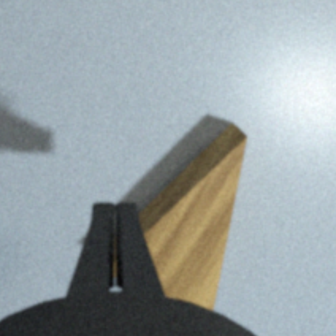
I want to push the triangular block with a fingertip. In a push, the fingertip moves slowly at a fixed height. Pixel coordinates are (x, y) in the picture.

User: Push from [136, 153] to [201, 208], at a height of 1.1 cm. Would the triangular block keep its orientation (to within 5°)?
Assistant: No
